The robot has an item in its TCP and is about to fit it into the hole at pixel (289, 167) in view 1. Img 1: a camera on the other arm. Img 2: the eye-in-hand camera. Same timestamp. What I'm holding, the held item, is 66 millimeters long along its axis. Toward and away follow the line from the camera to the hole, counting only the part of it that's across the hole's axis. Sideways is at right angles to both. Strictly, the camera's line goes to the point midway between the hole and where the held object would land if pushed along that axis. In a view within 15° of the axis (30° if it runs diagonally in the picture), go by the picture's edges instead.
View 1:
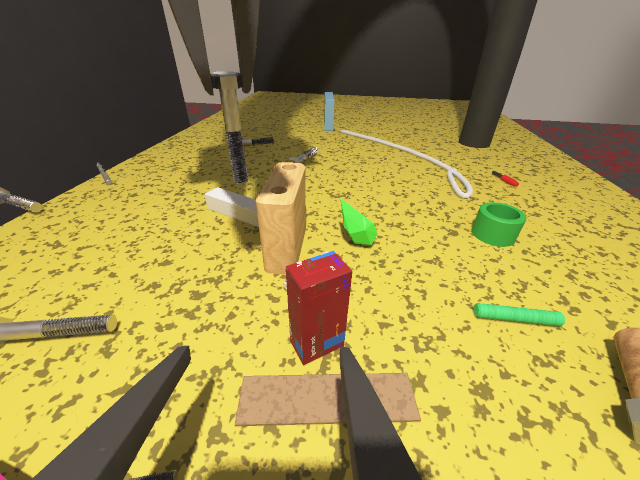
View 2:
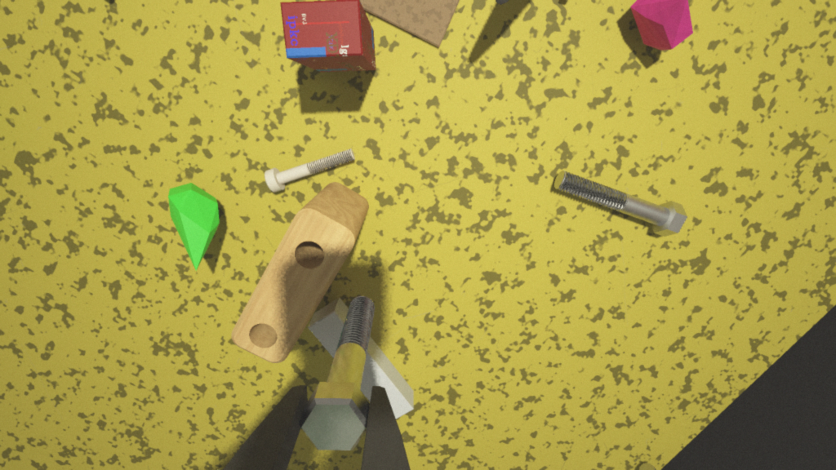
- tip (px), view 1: (241,181)
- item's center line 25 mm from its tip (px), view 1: (235,144)
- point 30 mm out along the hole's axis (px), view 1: (287,127)
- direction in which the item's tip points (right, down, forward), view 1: [-0.02, 0.81, 0.58]
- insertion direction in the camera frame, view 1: [-0.02, 0.81, 0.58]
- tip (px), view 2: (362,306)
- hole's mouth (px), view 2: (263,335)
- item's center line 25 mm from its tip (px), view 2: (354,340)
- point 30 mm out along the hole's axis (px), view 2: (233,382)
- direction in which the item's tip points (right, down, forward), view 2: [-0.01, -0.29, 0.96]
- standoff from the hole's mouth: 1.4 mm
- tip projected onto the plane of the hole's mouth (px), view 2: (362,305)
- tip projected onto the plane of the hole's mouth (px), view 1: (241,182)

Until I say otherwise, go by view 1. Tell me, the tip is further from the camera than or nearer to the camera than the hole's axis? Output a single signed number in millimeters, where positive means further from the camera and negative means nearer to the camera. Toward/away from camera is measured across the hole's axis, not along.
-24.3

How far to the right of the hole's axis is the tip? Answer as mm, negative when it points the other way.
-35.7

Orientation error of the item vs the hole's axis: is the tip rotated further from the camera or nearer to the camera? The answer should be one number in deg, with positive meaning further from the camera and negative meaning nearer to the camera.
0

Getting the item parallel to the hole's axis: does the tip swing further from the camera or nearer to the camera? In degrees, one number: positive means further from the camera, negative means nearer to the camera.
0
